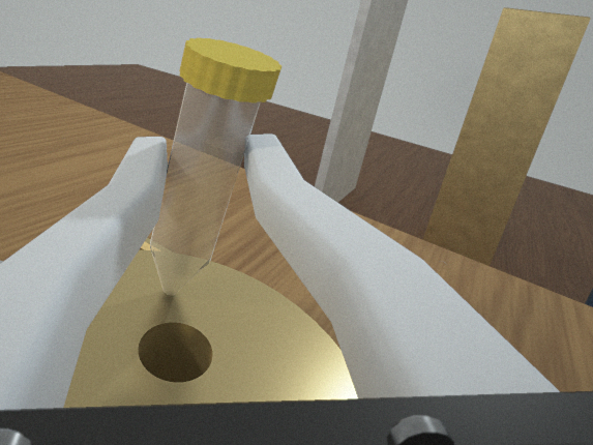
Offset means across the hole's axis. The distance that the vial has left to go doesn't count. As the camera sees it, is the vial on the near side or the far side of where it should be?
the far side

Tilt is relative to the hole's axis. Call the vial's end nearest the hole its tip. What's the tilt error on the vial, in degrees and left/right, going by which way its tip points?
5.1° left

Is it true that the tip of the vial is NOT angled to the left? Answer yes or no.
no

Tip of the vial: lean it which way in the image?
Right

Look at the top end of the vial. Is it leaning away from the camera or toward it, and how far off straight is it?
Toward the camera, 7.6 degrees

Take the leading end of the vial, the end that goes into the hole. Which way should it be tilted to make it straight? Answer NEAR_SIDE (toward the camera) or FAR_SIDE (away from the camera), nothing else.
NEAR_SIDE

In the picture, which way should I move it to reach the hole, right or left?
right

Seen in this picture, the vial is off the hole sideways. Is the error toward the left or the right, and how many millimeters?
Toward the left, 4 mm

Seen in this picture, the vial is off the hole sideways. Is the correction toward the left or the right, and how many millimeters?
Toward the right, 4 mm
